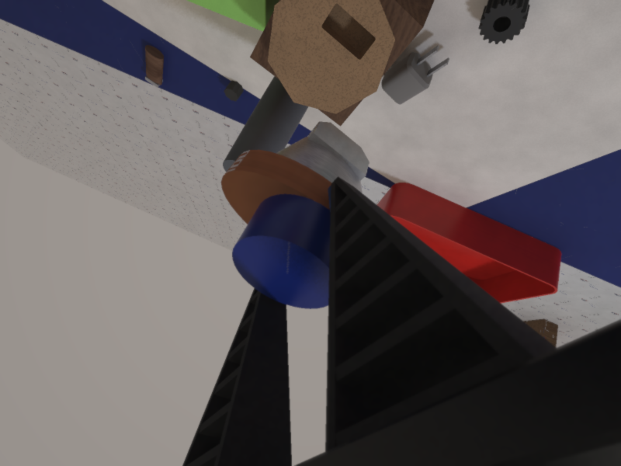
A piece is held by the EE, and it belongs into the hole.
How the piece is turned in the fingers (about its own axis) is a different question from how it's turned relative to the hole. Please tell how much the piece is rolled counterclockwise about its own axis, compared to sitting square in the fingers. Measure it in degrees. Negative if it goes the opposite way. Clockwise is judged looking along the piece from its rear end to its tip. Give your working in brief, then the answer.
Across its tip, its midline runs from (324, 128) to (355, 154)
Square in the fingers, that would run from (324, 129) to (356, 153)
So it's rolled about 1° clockwise
Answer: -1
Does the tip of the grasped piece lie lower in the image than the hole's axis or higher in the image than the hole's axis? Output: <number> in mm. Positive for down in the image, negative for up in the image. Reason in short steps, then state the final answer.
Tip at (340, 141), hole at (348, 32)
Gap along the axis ≈ 71.1 mm
Pushed straight in, it lands at (347, 87)
Its miss has a component of 54.7 px down in the image
Scale that way ≈ 1.91 px/mm
Offset = 54.7 / 1.91 = 28.6 mm
Answer: +28.6
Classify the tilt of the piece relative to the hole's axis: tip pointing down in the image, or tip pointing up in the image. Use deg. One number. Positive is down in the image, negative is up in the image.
-2
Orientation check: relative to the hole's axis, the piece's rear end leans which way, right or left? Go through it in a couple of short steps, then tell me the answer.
Tip at (340, 141)
50 mm back along its center line: (309, 214)
If it were straight, that would be at (331, 212)
The difference has a component of 21.7 px left
At about 3.07 px/mm, that's 21.7 / 3.07 = 7.1 mm
Its rear end leans asin(7.1 / 50) = 8° that way, so its tip points right
Answer: Left
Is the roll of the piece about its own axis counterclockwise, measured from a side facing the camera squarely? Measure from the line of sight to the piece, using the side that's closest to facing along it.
No
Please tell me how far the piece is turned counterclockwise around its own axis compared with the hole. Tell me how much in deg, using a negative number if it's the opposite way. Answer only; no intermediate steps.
0
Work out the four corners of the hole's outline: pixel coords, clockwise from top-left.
(336, 2), (376, 38), (359, 60), (320, 26)
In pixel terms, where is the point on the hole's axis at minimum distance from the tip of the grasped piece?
(341, 71)
